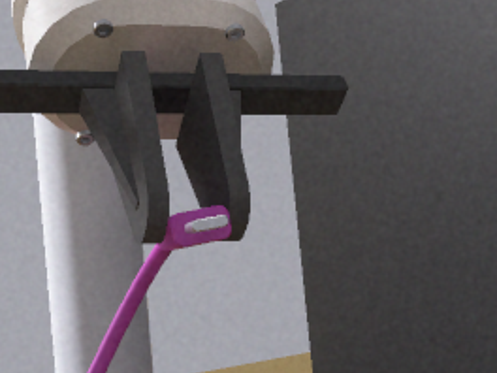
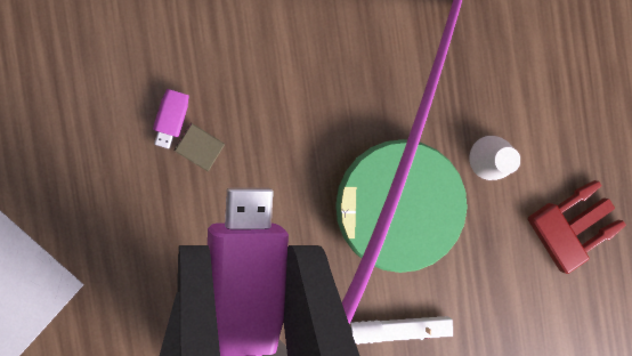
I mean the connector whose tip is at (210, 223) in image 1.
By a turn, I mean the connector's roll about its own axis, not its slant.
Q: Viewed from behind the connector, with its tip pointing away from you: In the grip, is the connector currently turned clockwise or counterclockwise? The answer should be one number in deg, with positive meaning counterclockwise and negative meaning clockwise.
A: -9
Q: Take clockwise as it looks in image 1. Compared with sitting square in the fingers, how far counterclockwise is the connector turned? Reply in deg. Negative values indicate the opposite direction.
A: 9
